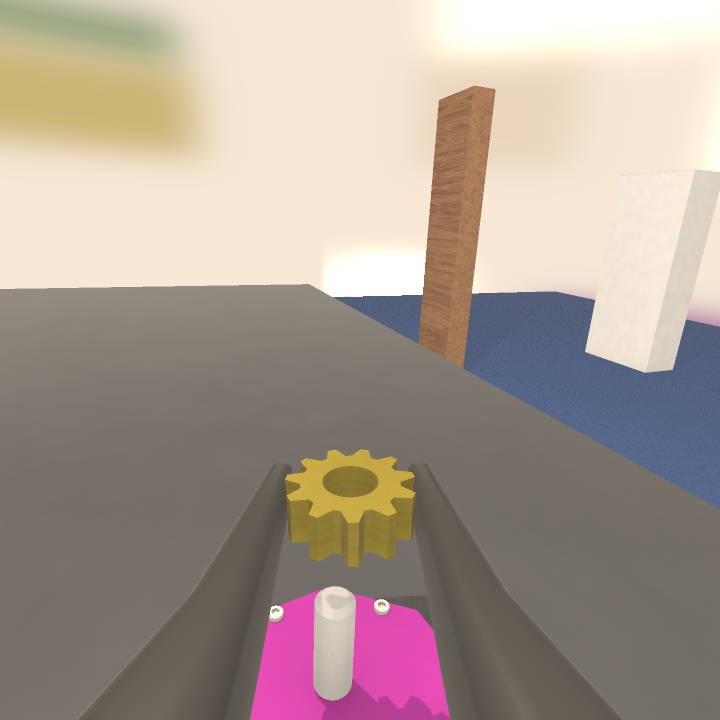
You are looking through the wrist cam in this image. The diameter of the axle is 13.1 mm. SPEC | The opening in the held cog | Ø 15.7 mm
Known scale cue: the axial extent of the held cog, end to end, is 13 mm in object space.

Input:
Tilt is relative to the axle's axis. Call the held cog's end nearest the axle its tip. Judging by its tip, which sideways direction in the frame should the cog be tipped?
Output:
Left
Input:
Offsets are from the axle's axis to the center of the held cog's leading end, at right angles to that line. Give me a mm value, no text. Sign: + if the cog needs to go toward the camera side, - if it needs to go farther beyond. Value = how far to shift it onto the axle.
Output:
-2.7
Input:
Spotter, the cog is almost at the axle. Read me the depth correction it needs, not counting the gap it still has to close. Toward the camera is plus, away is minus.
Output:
-2.7 mm
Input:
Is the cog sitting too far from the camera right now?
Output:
No
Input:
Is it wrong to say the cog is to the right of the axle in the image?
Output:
No
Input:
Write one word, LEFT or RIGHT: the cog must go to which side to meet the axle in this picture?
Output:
LEFT
